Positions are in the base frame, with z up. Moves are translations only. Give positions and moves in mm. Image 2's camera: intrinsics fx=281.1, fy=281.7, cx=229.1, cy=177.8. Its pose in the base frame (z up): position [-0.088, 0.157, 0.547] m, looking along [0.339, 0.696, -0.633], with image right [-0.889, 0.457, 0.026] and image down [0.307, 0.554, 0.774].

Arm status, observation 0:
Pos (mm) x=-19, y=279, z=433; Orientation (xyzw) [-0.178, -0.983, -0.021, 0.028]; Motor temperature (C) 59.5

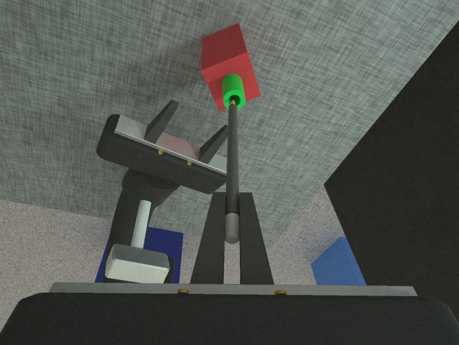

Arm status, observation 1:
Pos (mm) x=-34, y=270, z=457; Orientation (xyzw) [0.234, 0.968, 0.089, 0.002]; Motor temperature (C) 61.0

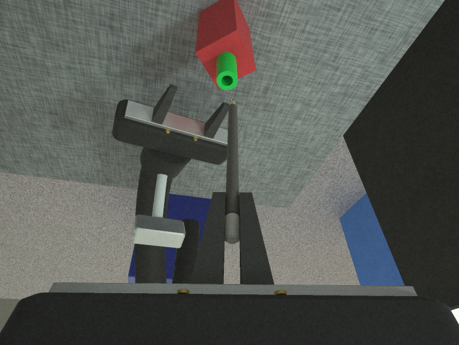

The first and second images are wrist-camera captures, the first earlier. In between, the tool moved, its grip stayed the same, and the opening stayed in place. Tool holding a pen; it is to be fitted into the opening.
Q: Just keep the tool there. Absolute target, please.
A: x=-34, y=270, z=457
